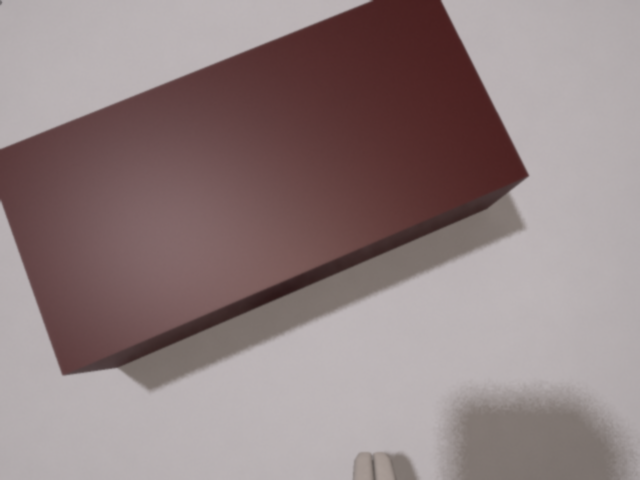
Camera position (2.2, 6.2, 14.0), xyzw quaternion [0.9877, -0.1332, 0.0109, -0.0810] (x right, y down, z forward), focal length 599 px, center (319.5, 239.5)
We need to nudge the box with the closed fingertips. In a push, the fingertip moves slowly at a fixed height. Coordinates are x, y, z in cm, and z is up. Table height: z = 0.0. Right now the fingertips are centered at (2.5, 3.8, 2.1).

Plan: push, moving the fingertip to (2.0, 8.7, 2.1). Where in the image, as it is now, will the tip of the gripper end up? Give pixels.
(277, 221)

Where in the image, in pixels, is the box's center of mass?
(263, 185)

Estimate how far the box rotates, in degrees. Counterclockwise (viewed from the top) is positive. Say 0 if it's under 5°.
0
